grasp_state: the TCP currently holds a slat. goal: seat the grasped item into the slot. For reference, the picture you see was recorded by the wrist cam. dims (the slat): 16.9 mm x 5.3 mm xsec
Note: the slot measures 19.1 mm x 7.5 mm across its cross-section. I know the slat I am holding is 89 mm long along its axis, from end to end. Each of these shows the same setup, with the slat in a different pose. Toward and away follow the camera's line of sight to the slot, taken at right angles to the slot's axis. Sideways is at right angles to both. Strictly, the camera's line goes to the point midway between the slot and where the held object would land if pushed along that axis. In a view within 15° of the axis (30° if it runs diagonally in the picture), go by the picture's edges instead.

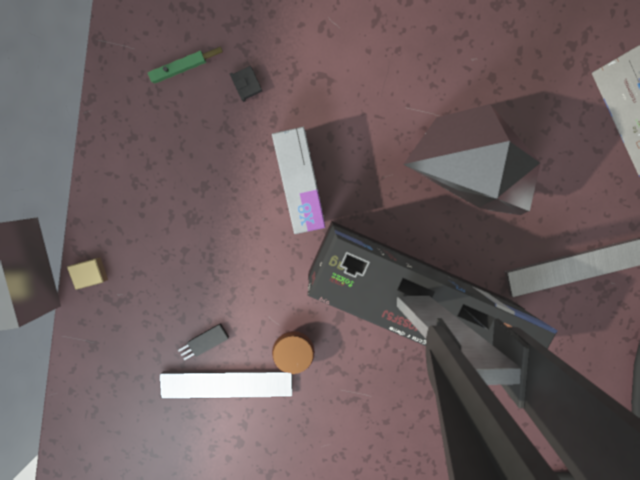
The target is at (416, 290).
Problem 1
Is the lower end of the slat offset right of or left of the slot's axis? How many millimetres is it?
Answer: left, 2.0 mm
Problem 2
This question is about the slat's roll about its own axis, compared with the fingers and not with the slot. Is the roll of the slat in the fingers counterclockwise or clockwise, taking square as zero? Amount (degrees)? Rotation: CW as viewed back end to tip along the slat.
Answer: 0°
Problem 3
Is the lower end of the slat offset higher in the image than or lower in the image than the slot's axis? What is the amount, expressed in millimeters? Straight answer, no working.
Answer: lower, 4.8 mm
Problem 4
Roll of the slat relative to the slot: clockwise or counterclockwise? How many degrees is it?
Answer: counterclockwise, 24°
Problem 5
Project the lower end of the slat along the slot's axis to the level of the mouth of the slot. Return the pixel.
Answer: (411, 299)
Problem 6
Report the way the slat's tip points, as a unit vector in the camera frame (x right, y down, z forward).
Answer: [-0.07, -0.12, 0.99]

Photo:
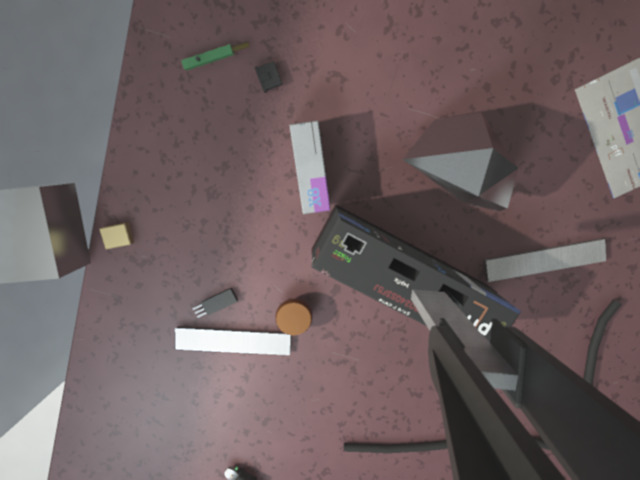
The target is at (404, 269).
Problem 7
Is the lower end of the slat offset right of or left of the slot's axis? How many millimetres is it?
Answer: right, 4.0 mm
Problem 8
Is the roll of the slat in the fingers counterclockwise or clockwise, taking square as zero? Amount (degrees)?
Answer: clockwise, 5°
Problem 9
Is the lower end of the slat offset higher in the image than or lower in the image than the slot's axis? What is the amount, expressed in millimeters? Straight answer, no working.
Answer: lower, 2.4 mm
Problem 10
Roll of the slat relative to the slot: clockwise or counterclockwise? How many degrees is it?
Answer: counterclockwise, 23°
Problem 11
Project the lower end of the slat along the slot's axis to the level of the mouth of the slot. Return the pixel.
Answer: (410, 273)
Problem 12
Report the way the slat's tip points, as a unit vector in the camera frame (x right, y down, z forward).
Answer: [0.03, -0.17, 0.99]

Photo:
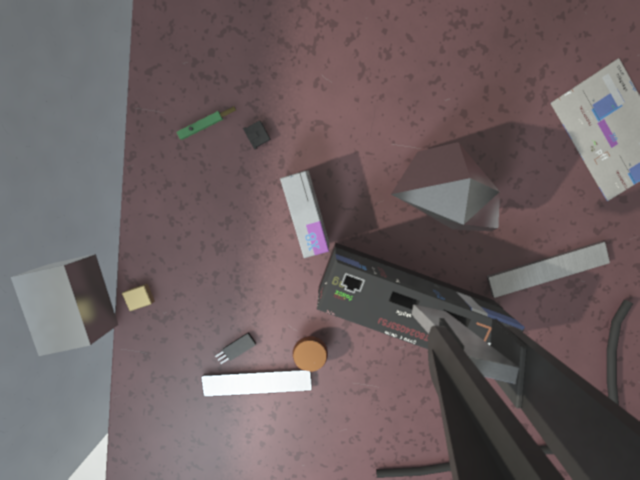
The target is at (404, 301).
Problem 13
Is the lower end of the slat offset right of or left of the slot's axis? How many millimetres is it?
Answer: right, 8.7 mm
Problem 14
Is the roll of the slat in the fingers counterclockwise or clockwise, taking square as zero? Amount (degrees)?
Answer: clockwise, 12°
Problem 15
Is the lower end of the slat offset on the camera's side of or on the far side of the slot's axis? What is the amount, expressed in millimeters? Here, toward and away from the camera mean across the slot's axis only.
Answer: camera's side, 6.5 mm
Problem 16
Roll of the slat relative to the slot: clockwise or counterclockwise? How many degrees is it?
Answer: counterclockwise, 8°
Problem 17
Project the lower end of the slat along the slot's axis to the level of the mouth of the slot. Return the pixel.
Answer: (411, 286)
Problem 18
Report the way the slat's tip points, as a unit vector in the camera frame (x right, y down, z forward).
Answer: [0.04, -0.03, 1.00]

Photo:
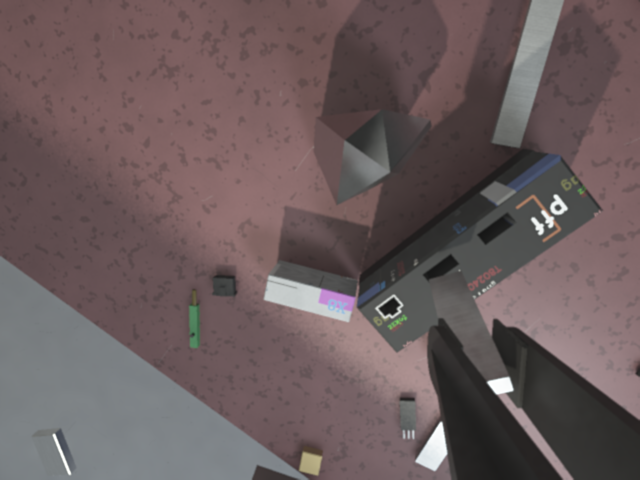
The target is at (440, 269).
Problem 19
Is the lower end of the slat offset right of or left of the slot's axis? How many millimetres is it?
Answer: right, 0.5 mm
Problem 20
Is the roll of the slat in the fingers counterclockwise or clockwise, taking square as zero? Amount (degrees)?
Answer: counterclockwise, 21°
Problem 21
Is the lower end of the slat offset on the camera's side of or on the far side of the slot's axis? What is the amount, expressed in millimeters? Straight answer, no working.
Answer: far side, 1.8 mm
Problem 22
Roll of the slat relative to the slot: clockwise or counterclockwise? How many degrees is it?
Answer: clockwise, 21°
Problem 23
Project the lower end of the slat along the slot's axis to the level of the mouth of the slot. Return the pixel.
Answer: (442, 271)
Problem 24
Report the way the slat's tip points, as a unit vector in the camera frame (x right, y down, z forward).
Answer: [0.15, -0.30, 0.94]

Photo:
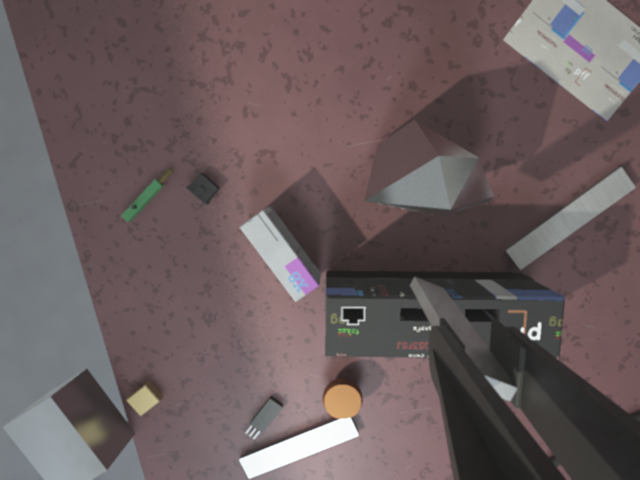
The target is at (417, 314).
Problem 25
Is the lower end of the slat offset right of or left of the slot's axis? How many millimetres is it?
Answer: right, 2.0 mm
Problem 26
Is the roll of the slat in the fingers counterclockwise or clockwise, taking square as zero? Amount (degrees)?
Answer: clockwise, 22°
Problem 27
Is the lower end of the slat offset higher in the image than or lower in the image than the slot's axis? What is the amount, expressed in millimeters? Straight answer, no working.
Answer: higher, 19.2 mm
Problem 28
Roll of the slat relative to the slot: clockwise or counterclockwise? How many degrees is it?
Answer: clockwise, 22°
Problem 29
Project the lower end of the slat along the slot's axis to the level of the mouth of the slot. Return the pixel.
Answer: (422, 281)
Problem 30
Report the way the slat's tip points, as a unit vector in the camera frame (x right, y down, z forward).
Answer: [0.02, -0.24, 0.97]

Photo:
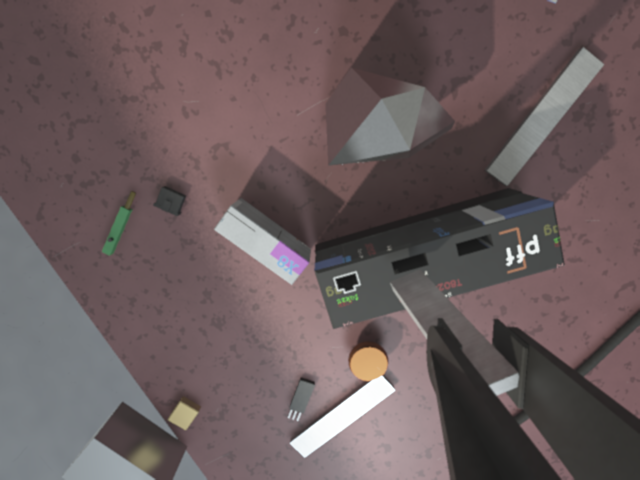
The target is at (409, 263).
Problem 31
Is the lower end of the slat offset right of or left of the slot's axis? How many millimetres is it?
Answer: left, 4.0 mm
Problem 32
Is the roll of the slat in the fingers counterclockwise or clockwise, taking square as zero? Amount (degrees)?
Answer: counterclockwise, 22°
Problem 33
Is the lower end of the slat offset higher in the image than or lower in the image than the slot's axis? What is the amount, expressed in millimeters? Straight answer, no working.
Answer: lower, 5.1 mm
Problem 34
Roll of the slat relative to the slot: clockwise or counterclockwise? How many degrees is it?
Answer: counterclockwise, 5°
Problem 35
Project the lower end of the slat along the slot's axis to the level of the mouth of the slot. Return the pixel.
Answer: (402, 272)
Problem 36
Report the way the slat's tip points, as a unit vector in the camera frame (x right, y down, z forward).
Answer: [-0.12, -0.30, 0.95]

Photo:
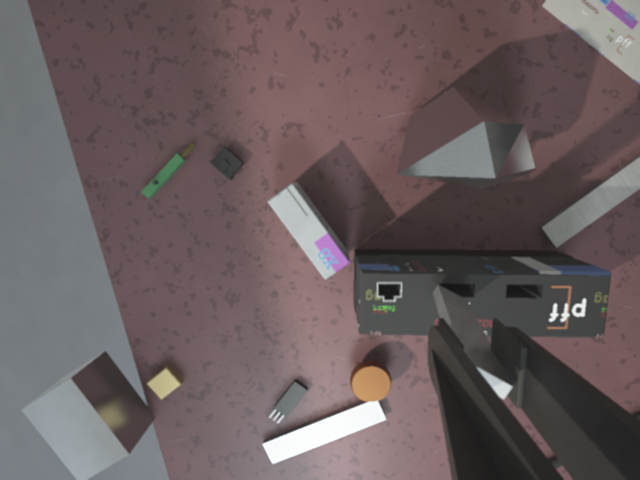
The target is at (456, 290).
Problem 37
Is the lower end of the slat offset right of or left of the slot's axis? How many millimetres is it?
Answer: left, 4.8 mm
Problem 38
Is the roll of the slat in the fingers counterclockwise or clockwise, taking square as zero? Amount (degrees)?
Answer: clockwise, 27°
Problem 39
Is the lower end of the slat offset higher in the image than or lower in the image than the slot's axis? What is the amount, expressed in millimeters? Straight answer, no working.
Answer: lower, 1.7 mm
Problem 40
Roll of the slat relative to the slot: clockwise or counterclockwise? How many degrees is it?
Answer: clockwise, 27°
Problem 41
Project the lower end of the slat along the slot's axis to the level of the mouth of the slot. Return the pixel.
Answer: (447, 293)
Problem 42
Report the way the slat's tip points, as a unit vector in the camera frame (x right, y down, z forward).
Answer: [0.18, -0.16, 0.97]

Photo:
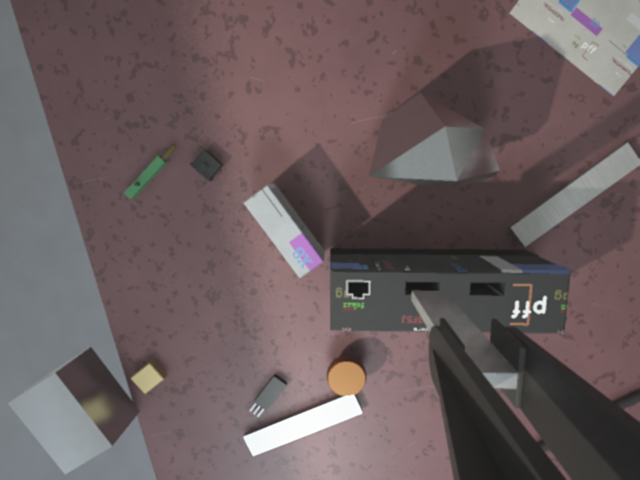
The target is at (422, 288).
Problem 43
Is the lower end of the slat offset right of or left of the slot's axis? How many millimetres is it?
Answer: 0.0 mm
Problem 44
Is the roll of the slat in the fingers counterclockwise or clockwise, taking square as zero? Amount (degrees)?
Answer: 0°
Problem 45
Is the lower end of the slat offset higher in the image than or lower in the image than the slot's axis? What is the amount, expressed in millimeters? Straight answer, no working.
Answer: 0.0 mm
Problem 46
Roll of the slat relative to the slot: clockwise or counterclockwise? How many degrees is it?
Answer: 0°
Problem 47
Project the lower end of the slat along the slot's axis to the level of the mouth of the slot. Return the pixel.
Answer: (422, 288)
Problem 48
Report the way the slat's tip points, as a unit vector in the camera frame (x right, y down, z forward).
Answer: [0.03, -0.17, 0.99]
